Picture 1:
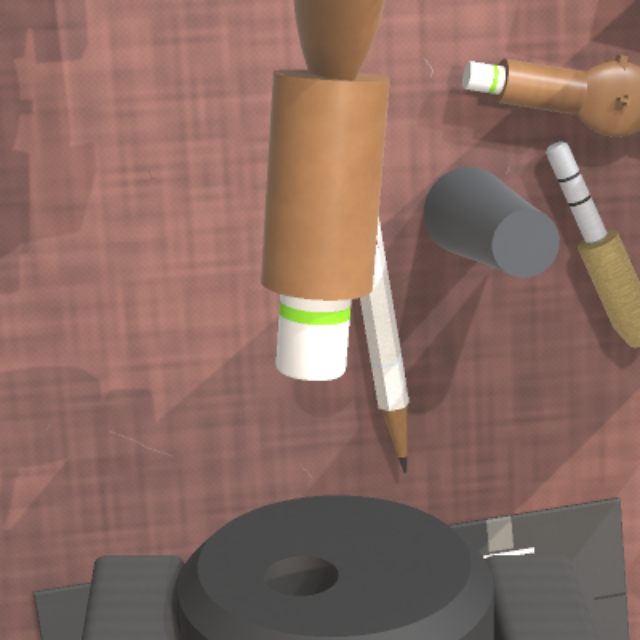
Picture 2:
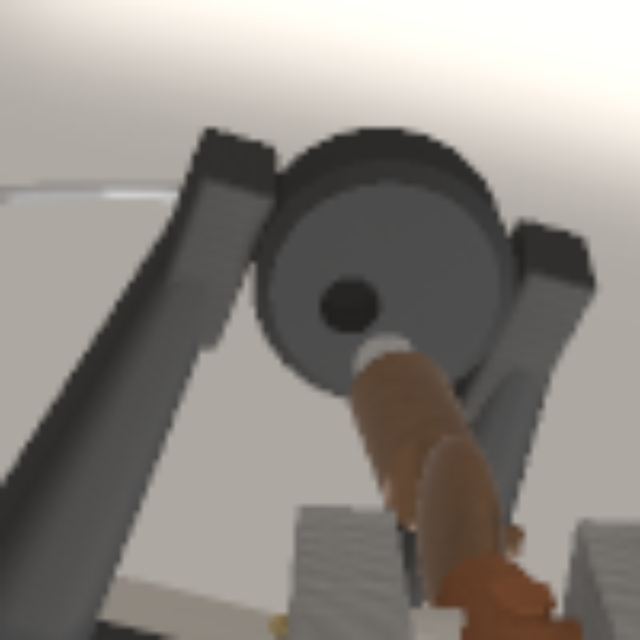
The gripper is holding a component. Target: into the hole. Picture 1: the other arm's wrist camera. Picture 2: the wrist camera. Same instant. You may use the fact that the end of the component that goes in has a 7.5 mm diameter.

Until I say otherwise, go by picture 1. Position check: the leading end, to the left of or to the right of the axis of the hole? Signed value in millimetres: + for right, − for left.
2
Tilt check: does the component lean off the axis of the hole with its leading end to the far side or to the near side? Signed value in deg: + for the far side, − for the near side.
-2
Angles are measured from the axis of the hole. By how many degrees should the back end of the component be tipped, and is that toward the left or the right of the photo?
6°, toward the left.
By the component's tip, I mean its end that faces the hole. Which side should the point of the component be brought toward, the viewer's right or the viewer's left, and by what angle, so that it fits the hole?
The viewer's right, 6°
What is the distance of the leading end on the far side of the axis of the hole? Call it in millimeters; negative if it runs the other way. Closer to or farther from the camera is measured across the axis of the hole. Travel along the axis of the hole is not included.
3
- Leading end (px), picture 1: [310, 369]
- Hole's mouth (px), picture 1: [301, 575]
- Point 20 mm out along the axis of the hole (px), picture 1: [293, 404]
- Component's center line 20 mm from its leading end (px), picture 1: [323, 185]
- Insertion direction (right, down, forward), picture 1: [0.05, 0.97, 0.25]
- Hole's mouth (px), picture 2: [350, 306]
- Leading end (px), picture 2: [384, 362]
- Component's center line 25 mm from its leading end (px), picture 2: [425, 458]
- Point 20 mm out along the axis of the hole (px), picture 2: [358, 369]
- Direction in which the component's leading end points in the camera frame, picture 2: [-0.10, -0.44, 0.89]
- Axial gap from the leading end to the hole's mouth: 23 mm
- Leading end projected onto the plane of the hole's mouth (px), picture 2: [372, 290]
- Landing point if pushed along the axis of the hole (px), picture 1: [318, 560]
